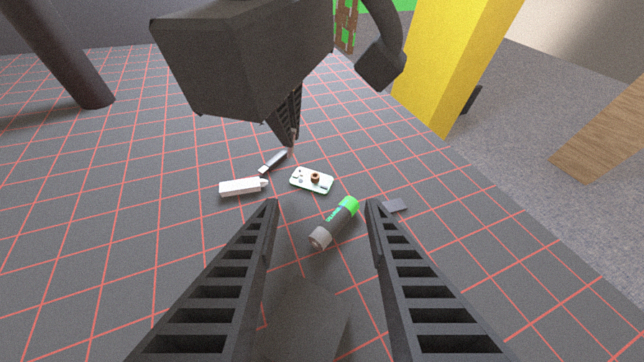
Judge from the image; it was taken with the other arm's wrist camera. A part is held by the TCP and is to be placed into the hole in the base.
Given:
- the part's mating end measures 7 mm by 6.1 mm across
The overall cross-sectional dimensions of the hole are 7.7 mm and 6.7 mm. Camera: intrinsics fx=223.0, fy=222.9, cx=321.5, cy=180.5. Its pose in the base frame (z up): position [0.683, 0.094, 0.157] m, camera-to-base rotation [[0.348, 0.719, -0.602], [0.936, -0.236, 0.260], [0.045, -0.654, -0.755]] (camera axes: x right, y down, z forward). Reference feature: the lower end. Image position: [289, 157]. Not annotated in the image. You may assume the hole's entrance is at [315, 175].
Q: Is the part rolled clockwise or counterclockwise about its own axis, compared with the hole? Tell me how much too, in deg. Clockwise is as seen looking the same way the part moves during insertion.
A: Hard to tell from this view: probably between 3° clockwise and 55° counterclockwise. I'd look again from closer, or from another side.
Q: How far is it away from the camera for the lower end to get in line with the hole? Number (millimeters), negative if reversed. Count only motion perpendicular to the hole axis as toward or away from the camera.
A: -7.8
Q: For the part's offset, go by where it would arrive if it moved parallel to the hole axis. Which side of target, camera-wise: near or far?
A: Far.
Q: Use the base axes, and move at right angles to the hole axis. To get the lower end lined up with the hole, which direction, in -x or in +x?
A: +x
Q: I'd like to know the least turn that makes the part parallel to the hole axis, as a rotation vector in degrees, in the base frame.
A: [7, -6, 0]
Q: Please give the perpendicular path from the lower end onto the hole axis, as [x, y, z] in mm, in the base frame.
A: [16.2, 28.0, 0.0]
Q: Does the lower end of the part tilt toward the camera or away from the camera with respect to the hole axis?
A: away
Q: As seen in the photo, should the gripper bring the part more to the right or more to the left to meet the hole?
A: It should bring it more to the right.
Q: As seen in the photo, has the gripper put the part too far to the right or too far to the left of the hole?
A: It has put it too far to the left.
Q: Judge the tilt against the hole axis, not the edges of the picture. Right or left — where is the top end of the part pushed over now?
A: It is pushed over to the right.
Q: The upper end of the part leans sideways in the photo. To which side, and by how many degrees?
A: Right, 8°
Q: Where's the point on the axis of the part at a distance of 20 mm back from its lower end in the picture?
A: [291, 145]
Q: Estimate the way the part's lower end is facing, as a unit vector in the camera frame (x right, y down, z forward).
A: [-0.19, 0.60, 0.77]
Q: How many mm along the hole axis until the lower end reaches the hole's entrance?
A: 25.8 mm
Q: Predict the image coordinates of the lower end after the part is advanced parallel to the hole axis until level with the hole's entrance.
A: [290, 171]
